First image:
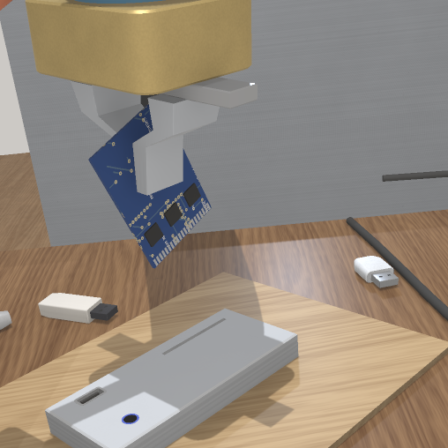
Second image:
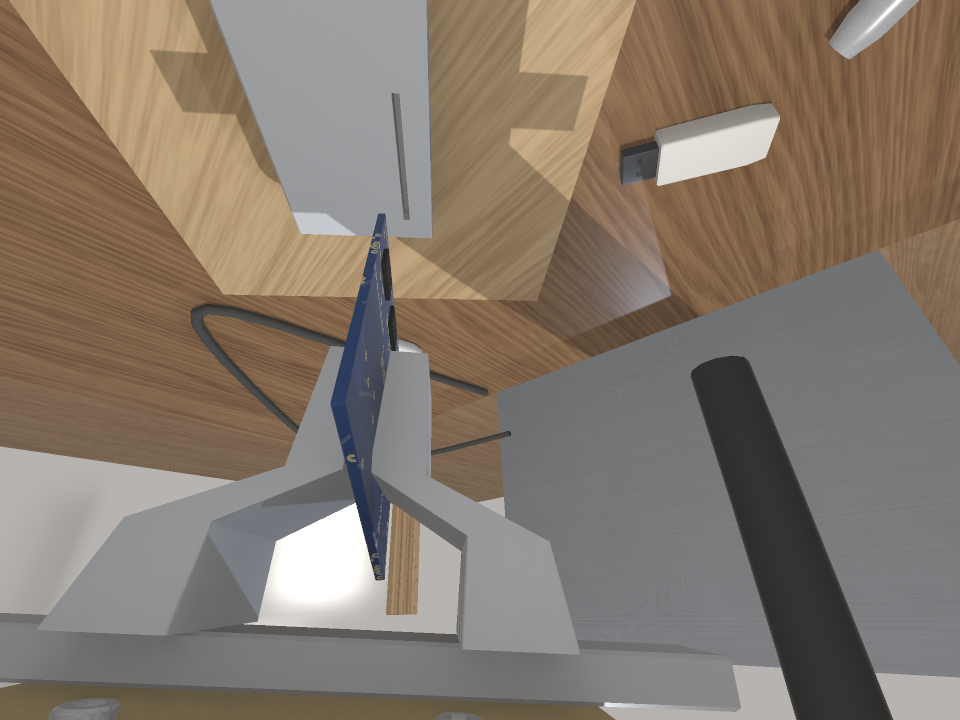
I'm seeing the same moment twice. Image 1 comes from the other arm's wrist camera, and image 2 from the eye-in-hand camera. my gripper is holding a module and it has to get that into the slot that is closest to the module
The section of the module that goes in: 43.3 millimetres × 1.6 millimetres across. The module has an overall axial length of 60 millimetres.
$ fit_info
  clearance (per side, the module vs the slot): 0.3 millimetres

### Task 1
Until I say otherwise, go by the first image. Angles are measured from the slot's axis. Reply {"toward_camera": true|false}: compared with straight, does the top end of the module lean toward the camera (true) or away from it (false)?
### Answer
{"toward_camera": true}

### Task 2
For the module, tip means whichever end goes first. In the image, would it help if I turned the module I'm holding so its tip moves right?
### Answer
No
